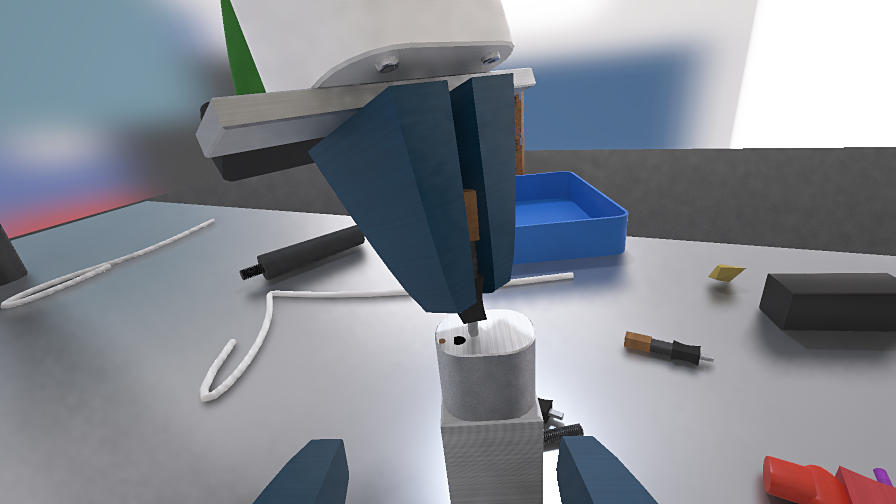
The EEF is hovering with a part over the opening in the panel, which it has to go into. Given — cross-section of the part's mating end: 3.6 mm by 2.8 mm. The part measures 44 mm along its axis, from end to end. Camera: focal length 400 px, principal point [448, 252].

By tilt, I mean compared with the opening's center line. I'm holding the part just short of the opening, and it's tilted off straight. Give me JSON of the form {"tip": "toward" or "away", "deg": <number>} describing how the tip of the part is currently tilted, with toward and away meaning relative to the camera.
{"tip": "toward", "deg": 6}

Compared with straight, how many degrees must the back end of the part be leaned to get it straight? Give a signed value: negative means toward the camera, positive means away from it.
-6°

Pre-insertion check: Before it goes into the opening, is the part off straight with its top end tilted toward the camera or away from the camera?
Its top end is tilted 6° away from the camera.

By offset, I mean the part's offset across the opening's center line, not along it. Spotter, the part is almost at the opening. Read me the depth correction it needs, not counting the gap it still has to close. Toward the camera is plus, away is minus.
+1.1 mm

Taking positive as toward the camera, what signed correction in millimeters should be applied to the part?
+1.1 mm

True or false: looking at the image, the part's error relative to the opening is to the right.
True

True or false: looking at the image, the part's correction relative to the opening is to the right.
False
